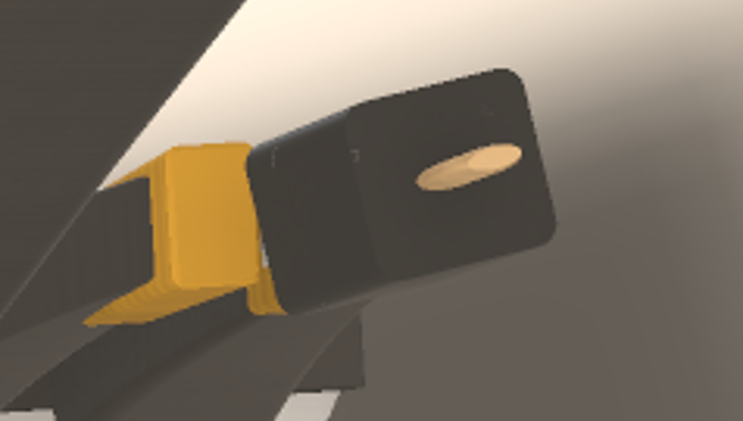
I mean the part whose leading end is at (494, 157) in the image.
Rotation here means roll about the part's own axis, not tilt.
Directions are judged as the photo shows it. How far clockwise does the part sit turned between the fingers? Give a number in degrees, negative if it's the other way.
-10
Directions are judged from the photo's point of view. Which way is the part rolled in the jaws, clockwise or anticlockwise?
anticlockwise
